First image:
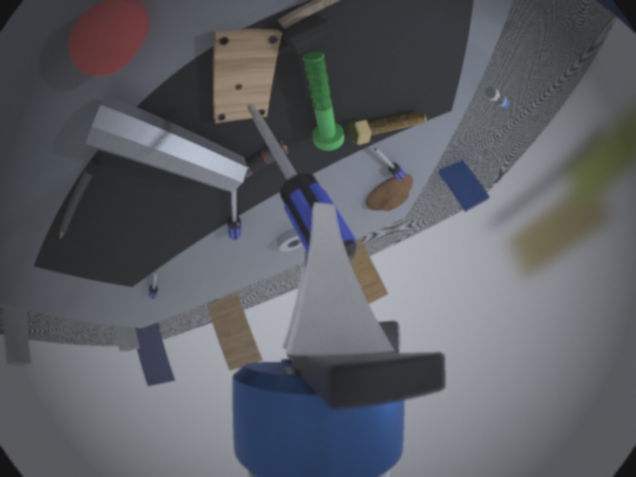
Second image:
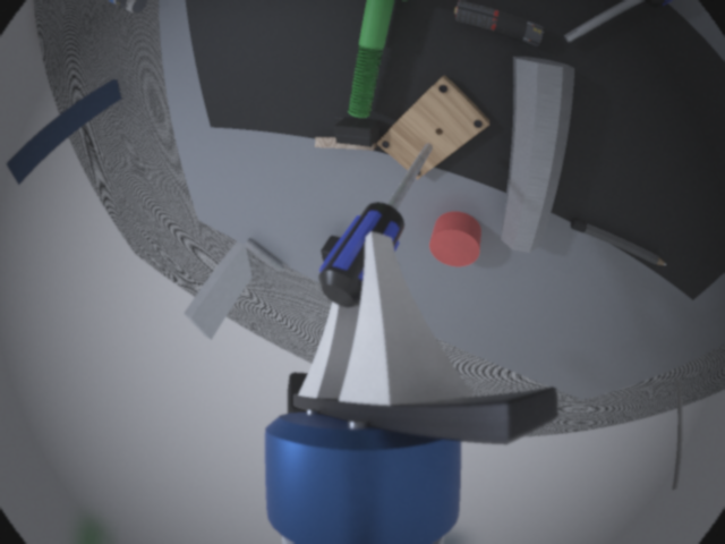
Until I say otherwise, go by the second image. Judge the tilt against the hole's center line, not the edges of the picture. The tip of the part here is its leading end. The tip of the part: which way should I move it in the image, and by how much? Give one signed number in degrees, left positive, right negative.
3.8°
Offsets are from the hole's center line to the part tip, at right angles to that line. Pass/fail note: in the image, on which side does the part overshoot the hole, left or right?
Left
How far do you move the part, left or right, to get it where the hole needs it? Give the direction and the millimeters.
2.4 mm right
